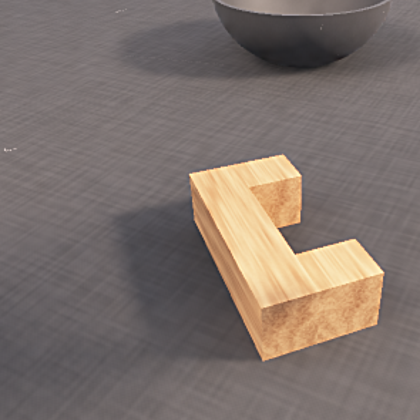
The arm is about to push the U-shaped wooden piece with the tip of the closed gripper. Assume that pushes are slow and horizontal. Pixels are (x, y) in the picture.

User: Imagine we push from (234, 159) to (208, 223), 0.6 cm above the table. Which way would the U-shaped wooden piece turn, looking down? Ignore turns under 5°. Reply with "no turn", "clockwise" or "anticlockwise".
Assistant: anticlockwise
